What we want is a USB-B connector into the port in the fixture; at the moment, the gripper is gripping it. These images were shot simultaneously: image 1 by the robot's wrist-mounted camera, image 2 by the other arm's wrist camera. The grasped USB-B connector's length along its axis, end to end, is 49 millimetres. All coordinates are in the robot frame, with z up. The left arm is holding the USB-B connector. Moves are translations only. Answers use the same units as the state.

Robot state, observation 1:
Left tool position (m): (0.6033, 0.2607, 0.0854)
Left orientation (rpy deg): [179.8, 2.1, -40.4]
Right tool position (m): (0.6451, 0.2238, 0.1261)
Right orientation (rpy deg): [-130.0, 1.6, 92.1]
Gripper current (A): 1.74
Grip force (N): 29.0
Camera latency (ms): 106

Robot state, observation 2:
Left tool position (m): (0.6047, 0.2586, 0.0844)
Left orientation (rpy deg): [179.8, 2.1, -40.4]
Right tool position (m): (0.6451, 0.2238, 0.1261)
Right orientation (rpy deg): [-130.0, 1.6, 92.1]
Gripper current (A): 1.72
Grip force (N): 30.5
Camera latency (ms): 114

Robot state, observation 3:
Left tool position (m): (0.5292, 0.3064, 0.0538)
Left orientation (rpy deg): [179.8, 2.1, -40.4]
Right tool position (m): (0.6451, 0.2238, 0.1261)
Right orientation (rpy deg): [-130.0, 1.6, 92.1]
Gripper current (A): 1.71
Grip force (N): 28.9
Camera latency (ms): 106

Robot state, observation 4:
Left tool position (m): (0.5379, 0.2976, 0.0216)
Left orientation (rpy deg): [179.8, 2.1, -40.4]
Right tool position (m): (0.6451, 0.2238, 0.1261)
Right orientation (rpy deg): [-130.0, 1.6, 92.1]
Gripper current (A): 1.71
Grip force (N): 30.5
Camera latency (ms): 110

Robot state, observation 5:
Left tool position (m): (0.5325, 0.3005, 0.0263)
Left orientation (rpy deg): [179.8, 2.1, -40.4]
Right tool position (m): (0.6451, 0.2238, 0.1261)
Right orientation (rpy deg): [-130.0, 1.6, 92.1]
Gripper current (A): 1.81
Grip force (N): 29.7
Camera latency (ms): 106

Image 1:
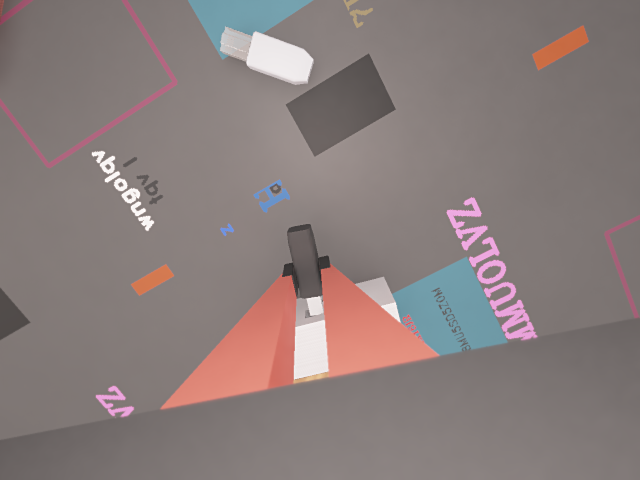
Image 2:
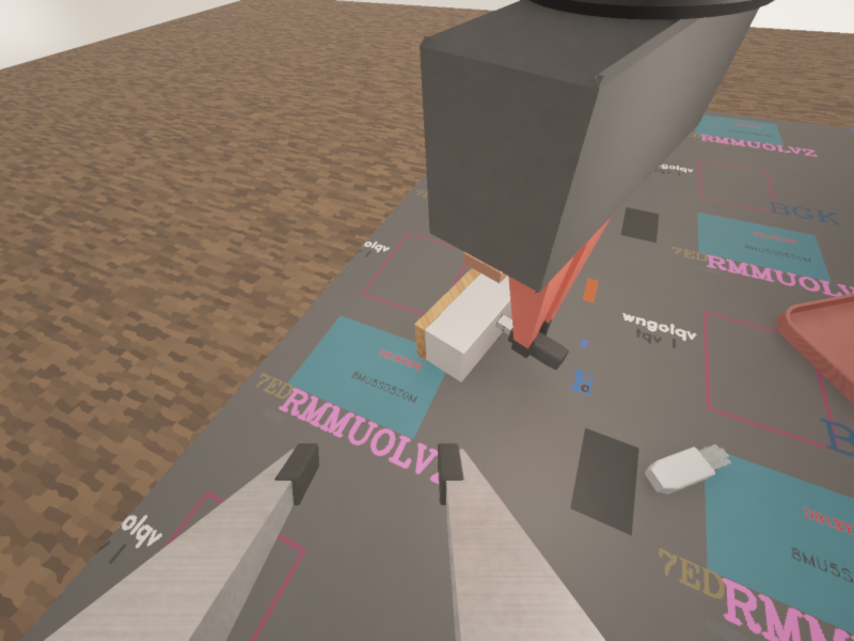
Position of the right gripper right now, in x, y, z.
(0.6451, 0.2238, 0.1261)
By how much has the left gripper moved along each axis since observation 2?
(-0.0722, 0.0419, -0.0581)
